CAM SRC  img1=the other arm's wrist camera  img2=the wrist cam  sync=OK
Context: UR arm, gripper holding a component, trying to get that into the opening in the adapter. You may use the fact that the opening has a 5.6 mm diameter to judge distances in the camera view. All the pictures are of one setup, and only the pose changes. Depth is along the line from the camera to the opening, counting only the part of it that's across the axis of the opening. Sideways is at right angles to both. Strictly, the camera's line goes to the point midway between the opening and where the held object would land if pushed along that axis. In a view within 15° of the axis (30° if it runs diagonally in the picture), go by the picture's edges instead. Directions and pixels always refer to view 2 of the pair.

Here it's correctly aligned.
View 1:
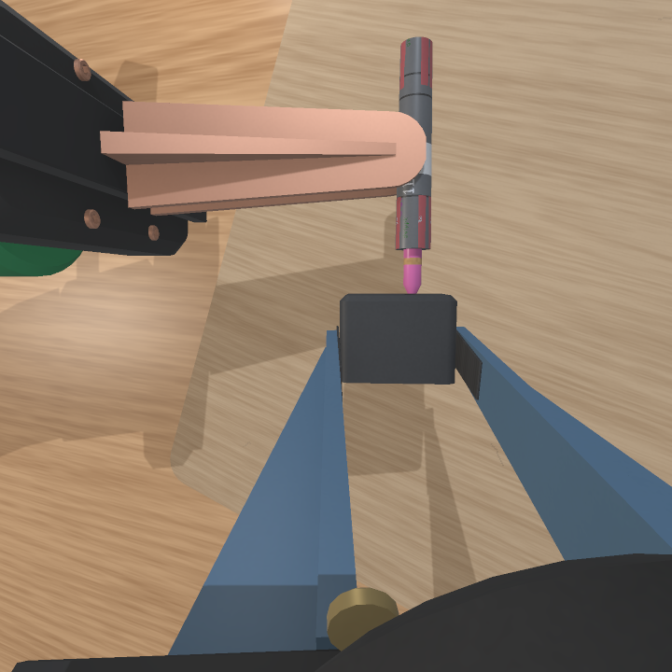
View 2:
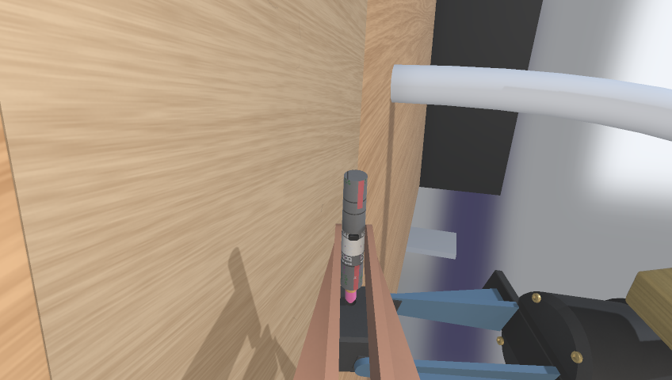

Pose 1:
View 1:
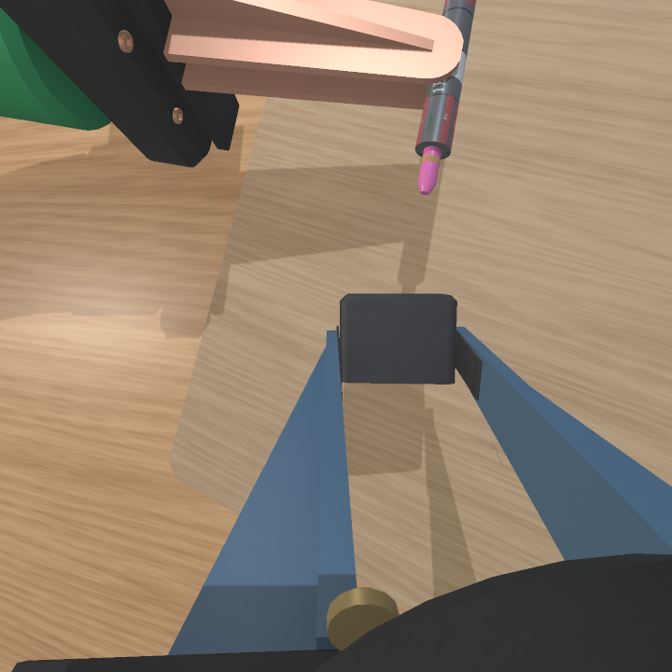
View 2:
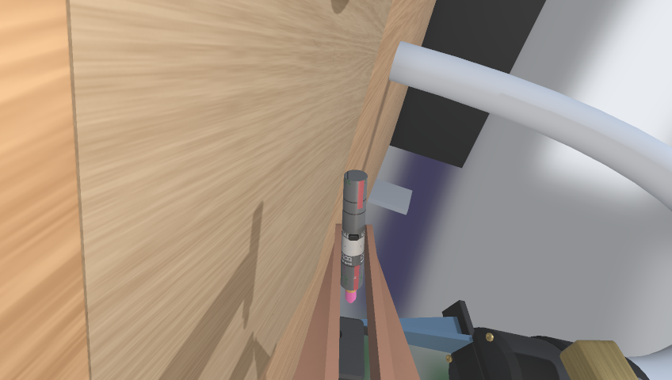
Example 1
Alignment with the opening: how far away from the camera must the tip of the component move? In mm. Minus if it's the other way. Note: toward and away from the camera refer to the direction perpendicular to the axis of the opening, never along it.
-2.9
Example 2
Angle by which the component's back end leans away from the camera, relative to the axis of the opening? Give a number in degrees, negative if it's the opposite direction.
5.0
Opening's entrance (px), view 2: (336, 333)
